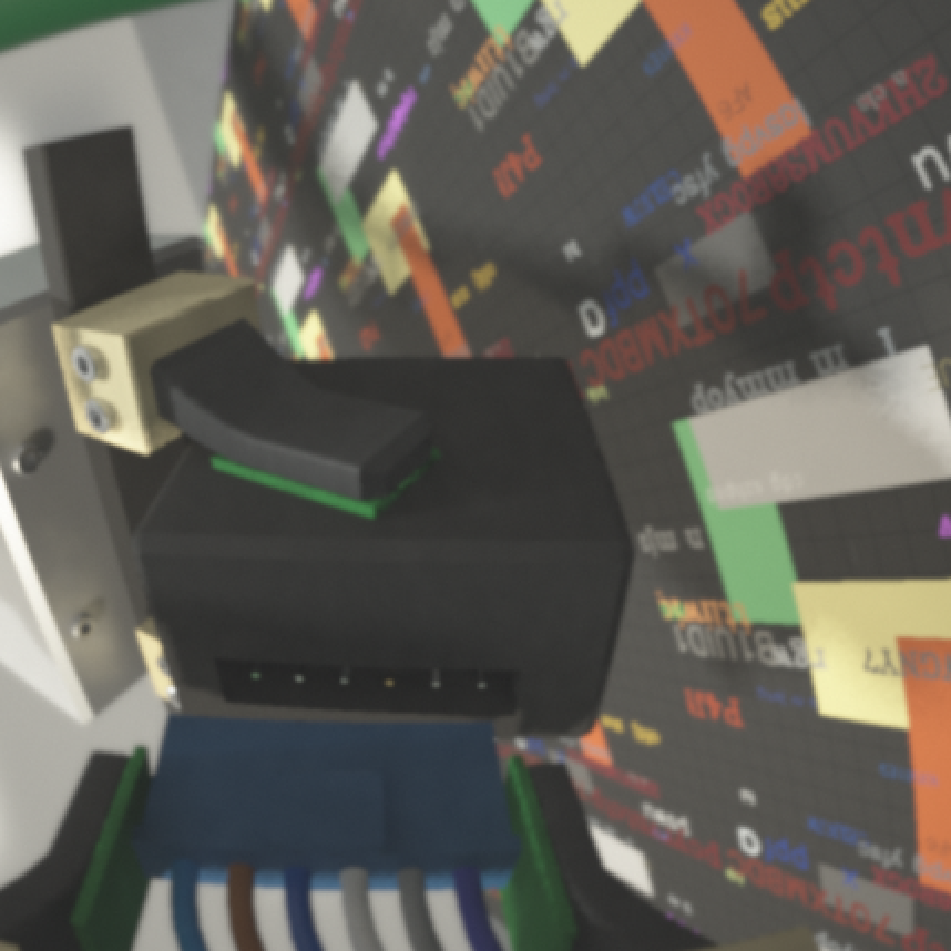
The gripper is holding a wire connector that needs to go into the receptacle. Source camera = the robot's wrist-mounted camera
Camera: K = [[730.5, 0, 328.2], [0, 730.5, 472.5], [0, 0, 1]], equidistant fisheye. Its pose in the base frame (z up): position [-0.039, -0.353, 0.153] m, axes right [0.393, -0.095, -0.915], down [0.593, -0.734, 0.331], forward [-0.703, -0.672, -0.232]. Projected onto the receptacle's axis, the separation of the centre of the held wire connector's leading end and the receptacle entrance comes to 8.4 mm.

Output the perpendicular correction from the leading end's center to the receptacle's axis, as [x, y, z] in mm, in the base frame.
[1.7, 0.6, -3.1]
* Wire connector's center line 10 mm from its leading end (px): (327, 809)
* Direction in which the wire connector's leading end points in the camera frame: [0.02, -0.52, 0.85]
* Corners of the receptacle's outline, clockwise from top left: (213, 658), (521, 670), (515, 716), (225, 702)

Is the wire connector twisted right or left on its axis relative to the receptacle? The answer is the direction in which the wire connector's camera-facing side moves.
Right

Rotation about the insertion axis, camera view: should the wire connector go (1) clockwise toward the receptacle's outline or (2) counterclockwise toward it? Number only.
2
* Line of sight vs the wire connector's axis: 52 degrees

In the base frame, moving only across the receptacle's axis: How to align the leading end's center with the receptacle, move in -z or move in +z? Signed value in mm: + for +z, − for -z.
-3

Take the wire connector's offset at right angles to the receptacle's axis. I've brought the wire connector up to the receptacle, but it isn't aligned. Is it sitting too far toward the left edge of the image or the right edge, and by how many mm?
The left edge, 3 mm

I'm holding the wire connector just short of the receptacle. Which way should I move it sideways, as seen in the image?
Right.
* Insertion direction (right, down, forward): [0.15, -0.51, 0.85]
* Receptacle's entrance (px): (365, 690)

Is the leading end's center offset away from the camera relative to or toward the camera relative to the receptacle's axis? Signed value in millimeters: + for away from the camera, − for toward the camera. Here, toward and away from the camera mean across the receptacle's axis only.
1

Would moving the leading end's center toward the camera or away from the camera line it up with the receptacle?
Toward

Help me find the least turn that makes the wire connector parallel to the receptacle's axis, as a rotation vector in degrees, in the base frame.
[1, -7, 1]

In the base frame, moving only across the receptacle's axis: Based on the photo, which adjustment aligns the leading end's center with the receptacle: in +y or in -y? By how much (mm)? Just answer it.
1 mm +y
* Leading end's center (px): (329, 741)
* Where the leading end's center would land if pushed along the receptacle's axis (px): (338, 691)
